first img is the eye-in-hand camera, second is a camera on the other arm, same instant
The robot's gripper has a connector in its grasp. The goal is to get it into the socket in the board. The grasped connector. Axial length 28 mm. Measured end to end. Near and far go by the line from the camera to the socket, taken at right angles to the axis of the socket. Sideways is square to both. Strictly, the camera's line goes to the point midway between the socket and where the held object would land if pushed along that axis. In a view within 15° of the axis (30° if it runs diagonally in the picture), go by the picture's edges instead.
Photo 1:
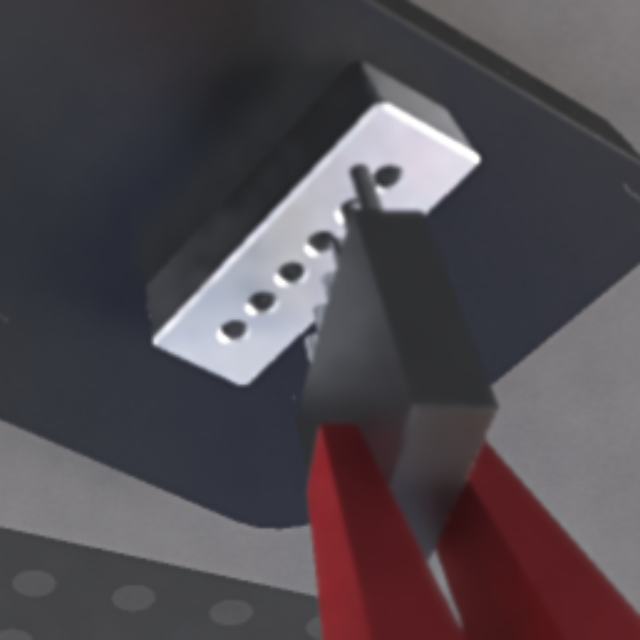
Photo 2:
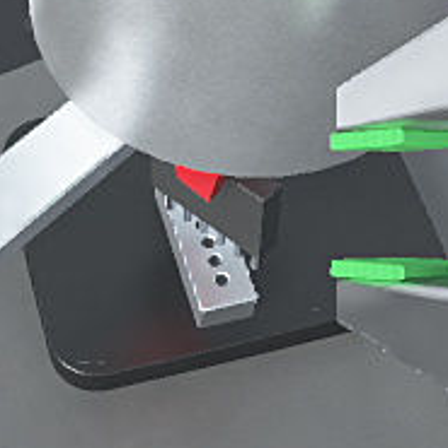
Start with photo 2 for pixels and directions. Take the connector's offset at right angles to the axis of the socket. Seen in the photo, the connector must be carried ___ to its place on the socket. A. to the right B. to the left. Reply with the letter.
B

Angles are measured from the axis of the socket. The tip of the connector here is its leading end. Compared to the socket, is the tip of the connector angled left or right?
Right.

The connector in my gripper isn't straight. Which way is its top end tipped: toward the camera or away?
Away from the camera.

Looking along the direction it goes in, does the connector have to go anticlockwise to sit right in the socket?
No

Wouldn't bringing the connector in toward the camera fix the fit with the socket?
No

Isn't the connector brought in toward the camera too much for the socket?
Yes

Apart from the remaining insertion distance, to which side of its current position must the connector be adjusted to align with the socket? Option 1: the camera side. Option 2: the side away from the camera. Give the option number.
2
